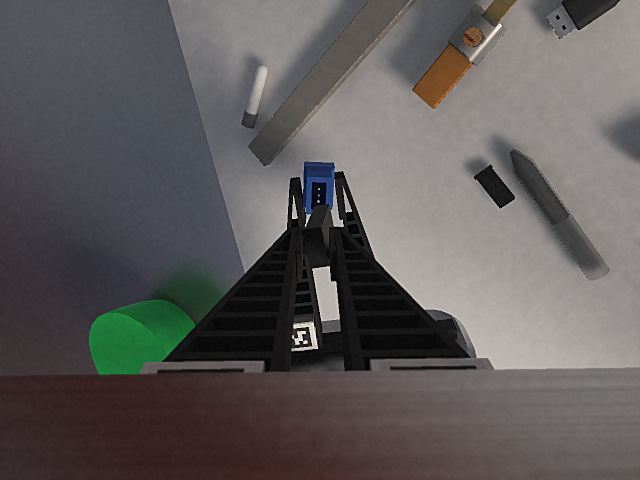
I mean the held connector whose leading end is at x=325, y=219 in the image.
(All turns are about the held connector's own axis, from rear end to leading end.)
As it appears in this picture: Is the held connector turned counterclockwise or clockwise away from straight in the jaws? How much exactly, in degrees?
11° counterclockwise
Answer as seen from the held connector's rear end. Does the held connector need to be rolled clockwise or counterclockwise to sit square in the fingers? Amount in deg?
11° clockwise
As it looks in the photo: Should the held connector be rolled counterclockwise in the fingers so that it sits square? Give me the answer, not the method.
No
